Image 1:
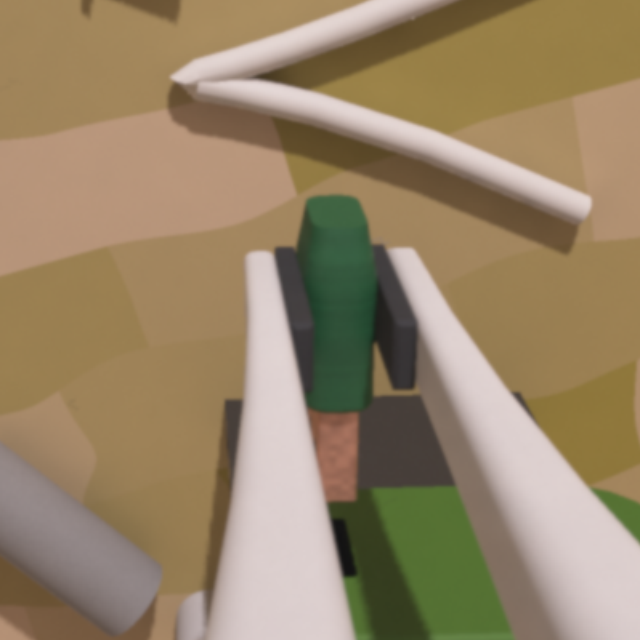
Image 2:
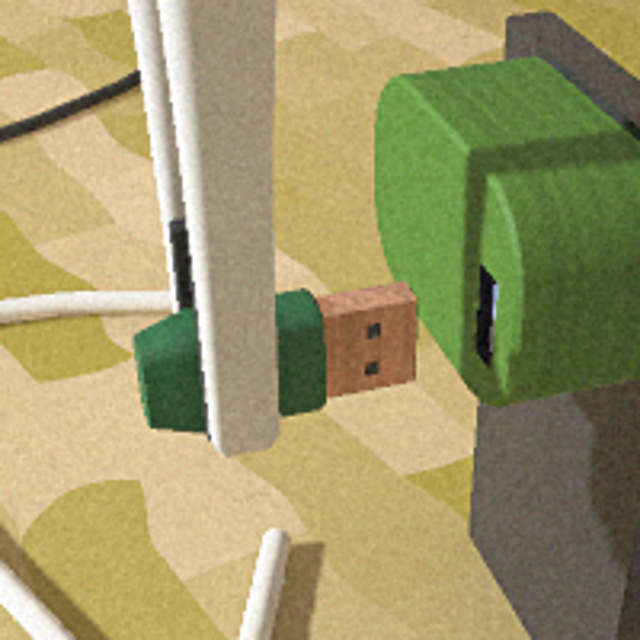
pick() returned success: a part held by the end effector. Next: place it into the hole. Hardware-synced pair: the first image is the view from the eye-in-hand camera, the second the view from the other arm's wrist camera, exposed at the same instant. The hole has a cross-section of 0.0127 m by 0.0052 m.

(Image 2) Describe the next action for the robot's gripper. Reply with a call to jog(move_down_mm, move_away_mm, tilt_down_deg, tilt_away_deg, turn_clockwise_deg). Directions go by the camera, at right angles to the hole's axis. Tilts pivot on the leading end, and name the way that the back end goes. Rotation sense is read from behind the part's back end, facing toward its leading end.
jog(0.0, 0.0, 0, 0, 0)

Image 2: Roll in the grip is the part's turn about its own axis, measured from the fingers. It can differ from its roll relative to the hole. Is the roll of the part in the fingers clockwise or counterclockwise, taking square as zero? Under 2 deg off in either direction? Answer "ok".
ok
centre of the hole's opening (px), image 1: (329, 547)
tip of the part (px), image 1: (331, 475)
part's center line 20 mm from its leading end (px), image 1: (334, 321)
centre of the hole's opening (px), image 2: (485, 317)
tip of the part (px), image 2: (410, 331)
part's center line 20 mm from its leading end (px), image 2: (251, 361)
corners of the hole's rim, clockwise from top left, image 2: (480, 261), (498, 283), (490, 371), (474, 349)
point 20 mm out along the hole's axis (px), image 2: (331, 346)
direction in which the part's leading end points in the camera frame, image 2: [0.95, -0.21, 0.24]
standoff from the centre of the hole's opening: 10 mm
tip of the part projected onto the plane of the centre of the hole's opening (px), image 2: (485, 317)
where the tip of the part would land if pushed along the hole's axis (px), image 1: (329, 547)
